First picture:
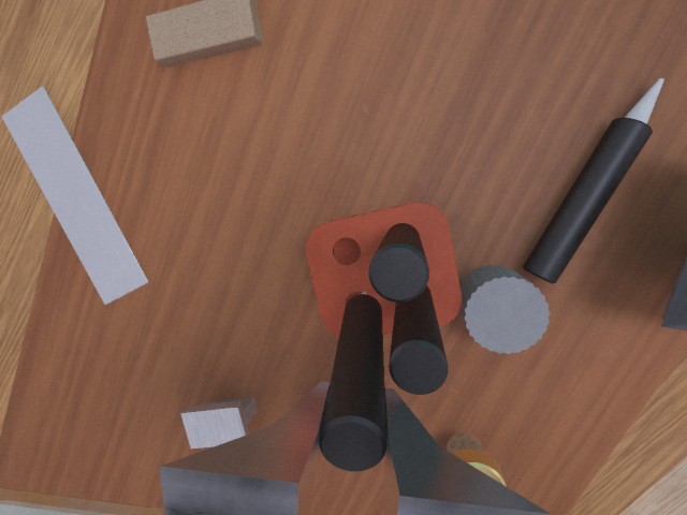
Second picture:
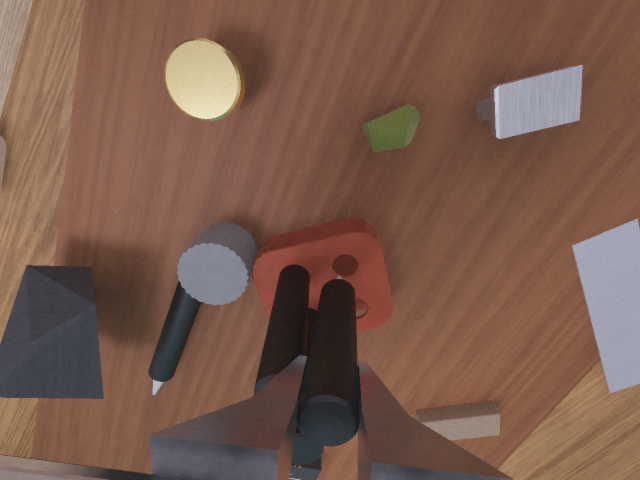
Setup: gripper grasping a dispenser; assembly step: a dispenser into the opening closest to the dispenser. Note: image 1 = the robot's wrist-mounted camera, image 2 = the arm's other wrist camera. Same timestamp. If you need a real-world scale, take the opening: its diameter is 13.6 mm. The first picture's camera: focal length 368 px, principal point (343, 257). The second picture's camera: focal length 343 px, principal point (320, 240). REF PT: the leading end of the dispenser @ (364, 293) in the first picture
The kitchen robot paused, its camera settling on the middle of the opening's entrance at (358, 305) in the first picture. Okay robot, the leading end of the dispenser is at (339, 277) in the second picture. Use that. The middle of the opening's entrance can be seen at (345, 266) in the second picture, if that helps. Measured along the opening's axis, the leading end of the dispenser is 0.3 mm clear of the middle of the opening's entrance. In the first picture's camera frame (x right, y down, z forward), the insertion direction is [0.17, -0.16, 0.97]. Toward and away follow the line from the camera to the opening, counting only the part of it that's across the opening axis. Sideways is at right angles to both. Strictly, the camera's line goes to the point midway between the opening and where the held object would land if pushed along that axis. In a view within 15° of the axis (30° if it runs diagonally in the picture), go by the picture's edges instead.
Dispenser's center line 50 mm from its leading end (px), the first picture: (360, 345)
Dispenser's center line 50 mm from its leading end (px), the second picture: (335, 327)
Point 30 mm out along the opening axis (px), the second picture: (350, 298)
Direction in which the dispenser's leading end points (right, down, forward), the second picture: [0.09, -0.28, 0.96]
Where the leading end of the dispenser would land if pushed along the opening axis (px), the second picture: (339, 276)
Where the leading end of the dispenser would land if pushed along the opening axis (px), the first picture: (364, 292)
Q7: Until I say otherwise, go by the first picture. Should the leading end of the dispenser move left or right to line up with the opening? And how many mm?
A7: Left, 0.3 mm
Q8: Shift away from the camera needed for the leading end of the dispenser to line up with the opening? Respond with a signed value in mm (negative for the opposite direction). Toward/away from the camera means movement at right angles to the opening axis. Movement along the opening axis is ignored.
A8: 7.0
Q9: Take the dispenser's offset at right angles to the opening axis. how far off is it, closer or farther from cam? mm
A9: closer, 7.0 mm
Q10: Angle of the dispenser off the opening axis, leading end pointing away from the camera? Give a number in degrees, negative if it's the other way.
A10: -5
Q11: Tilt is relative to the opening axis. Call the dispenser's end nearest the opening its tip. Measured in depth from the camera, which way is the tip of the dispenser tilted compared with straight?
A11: Toward the camera
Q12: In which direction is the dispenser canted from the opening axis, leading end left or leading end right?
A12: Left
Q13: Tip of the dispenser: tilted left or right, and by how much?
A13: Left by 7°
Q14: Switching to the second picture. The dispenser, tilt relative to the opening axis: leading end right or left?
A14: Right
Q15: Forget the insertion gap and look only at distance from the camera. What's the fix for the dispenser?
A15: Move it toward the camera.
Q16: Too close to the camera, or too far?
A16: Too far.
